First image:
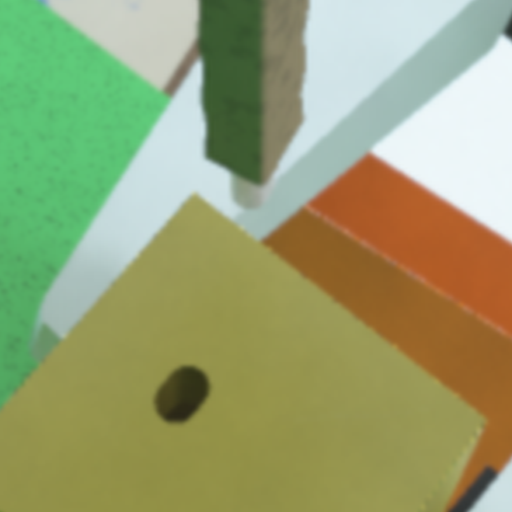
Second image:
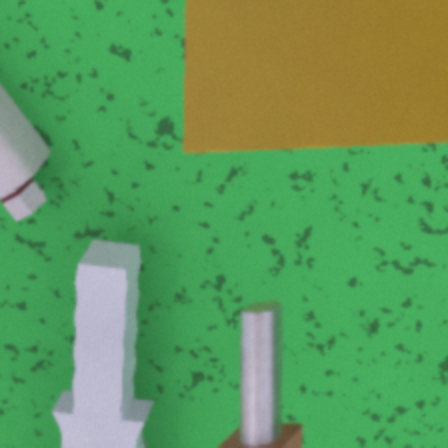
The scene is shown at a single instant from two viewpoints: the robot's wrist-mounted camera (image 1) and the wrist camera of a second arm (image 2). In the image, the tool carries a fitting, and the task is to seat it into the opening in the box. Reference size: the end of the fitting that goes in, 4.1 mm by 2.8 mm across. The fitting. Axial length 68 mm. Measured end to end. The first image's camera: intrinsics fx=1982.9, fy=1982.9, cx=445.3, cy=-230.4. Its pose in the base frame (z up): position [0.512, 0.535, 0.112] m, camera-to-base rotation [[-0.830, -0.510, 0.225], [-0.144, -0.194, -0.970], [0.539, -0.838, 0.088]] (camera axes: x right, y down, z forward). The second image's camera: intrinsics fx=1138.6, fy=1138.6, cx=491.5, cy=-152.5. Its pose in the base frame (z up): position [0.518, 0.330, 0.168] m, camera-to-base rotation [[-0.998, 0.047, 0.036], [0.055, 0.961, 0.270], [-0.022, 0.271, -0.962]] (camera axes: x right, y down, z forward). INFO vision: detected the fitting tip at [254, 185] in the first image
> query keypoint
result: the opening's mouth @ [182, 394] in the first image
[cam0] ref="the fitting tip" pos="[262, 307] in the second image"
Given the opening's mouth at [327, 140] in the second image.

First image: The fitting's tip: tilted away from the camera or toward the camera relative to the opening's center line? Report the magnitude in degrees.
away, 1.6 degrees
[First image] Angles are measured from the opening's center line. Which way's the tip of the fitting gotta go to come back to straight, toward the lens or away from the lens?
Toward
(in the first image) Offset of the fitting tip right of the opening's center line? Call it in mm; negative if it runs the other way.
4.2
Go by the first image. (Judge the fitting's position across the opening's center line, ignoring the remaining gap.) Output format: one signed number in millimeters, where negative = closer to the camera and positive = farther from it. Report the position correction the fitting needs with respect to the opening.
-12.1
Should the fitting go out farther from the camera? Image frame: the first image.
No
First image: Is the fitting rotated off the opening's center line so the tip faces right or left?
right
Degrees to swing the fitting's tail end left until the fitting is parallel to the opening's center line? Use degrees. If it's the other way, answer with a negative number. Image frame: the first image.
-2.3
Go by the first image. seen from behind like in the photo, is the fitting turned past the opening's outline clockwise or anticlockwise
anticlockwise
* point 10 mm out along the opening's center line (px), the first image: [183, 352]
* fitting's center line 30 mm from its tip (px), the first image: [253, 9]
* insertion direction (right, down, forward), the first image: [-0.12, 0.56, 0.82]
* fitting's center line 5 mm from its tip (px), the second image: [261, 373]
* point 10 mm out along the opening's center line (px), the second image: [328, 254]
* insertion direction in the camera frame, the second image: [-0.04, -0.98, 0.20]
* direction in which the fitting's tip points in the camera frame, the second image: [-0.02, -0.99, 0.16]
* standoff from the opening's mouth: 12.1 mm
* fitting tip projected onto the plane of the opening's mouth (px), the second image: [262, 149]
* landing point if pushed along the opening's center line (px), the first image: [248, 243]
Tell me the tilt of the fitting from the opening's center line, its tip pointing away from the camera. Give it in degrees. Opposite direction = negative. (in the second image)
-2.7
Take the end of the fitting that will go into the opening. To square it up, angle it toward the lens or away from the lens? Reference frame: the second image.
Away from the lens
